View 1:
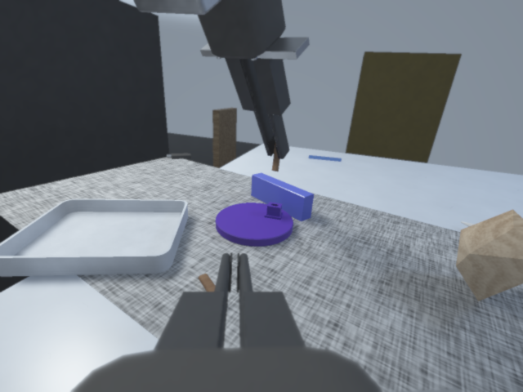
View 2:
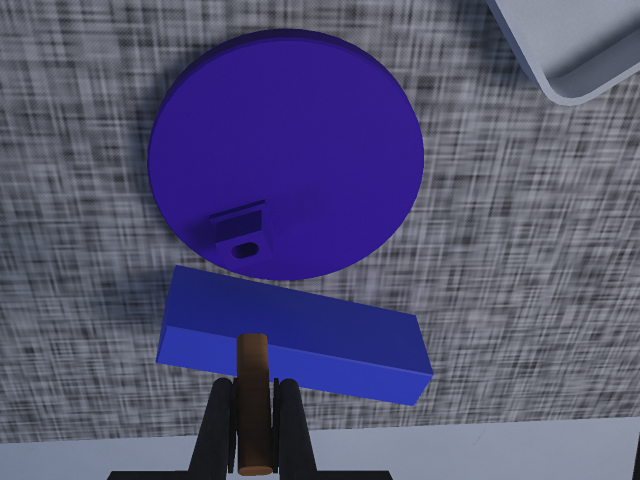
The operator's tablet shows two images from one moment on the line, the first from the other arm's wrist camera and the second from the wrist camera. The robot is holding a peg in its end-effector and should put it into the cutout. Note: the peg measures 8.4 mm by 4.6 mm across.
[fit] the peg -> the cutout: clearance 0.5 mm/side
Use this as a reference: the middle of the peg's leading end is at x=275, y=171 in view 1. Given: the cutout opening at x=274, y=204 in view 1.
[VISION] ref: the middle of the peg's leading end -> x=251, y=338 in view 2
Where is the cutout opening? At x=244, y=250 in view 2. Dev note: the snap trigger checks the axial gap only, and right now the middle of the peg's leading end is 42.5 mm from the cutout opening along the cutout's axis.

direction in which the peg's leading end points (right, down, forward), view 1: [-0.11, 0.96, 0.26]
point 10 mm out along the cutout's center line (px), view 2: x=244, y=269

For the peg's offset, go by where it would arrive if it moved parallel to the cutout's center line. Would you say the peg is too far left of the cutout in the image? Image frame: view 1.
Yes

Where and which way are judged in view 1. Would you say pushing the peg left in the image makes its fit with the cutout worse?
Yes
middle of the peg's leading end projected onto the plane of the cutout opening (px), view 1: x=272, y=204

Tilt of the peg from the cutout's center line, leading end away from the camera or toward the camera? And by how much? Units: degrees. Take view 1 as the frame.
toward, 8°
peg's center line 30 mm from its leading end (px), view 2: x=254, y=437

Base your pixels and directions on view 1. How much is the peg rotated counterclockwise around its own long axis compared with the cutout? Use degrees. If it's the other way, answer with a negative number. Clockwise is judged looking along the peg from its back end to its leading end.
-21

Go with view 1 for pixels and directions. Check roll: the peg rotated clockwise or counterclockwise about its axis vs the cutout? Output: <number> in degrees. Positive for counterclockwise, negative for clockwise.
-21

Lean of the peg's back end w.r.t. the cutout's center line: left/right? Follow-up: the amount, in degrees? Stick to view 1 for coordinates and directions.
right, 2°

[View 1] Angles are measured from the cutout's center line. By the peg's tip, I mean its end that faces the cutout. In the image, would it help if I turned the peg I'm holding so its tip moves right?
Yes
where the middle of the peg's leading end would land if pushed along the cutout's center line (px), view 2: x=252, y=246
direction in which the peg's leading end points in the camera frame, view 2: [-0.10, -0.69, 0.71]
